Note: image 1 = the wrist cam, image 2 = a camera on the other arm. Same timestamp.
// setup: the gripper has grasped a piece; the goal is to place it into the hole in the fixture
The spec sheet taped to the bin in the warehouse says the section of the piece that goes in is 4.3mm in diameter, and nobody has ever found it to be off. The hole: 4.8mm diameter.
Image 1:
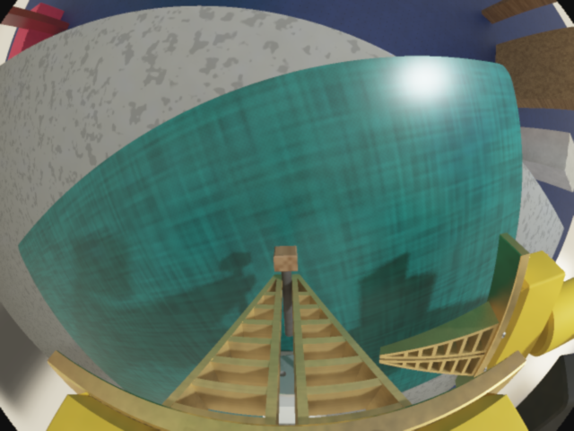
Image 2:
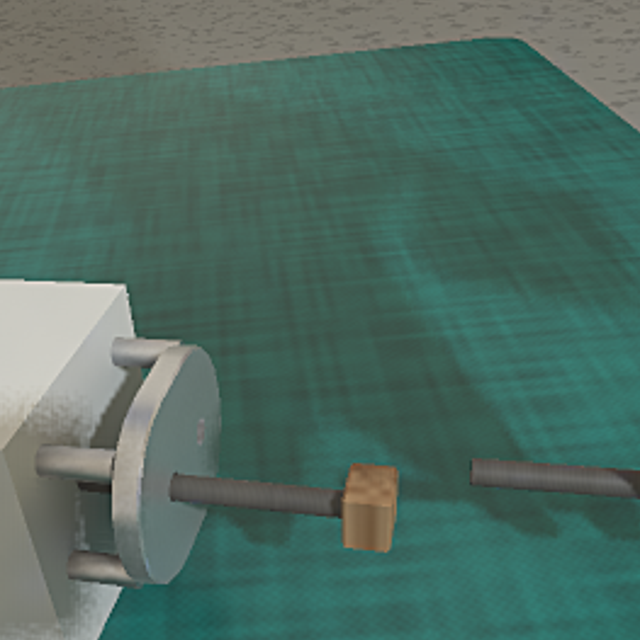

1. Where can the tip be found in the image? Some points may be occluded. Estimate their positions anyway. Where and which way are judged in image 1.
(289, 333)
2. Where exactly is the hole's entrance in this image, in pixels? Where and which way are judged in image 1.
(282, 373)
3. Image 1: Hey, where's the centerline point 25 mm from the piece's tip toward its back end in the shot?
(287, 299)
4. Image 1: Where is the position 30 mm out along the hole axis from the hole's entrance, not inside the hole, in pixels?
(281, 349)
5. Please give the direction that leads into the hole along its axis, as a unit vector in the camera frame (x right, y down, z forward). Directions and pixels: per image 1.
[0.00, 0.95, 0.33]
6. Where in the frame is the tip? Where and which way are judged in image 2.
(470, 471)
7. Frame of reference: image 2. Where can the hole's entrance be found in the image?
(200, 431)
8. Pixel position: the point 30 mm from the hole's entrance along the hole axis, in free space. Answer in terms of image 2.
(377, 446)
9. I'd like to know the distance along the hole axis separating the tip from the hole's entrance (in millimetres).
44.9
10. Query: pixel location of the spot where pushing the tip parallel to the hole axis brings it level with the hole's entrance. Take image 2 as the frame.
(194, 447)
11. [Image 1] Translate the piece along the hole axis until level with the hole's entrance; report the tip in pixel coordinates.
(288, 373)
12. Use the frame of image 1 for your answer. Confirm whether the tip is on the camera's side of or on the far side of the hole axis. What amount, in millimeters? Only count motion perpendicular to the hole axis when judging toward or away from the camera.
0.2 mm to the far side
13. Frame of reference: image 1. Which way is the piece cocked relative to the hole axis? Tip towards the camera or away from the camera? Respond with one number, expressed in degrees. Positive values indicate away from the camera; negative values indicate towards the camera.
-1
